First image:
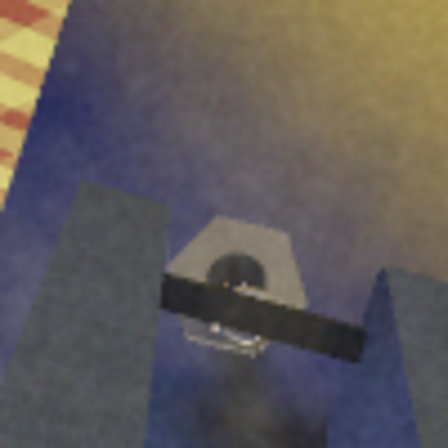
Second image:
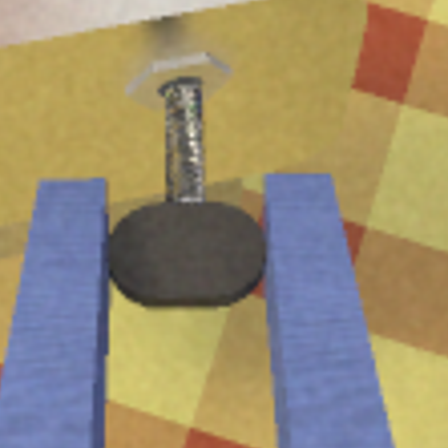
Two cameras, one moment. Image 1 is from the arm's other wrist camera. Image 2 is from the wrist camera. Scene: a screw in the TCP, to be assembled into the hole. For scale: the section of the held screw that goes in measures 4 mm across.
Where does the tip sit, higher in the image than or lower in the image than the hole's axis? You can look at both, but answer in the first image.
Lower

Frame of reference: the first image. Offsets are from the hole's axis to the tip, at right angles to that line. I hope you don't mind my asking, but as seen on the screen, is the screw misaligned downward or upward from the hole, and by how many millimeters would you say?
Downward, 2.6 mm

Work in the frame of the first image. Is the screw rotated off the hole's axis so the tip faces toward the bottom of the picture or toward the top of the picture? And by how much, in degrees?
16 degrees up

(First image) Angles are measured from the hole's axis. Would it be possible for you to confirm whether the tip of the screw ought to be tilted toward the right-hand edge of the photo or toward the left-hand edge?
It ought to be tilted toward the right-hand edge.
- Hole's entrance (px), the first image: (236, 283)
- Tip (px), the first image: (228, 309)
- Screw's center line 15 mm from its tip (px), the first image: (248, 314)
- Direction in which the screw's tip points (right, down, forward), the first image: [-0.13, 0.16, 0.98]
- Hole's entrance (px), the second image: (180, 87)
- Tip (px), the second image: (183, 94)
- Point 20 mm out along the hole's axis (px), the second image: (222, 265)
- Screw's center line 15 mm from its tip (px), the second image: (186, 216)
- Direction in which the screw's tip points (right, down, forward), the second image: [-0.04, -0.75, 0.66]
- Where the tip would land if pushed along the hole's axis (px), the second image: (179, 76)
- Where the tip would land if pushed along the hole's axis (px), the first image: (229, 316)

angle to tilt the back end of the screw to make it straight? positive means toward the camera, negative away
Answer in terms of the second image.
-14°

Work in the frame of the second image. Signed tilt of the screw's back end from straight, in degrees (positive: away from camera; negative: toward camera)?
-14°
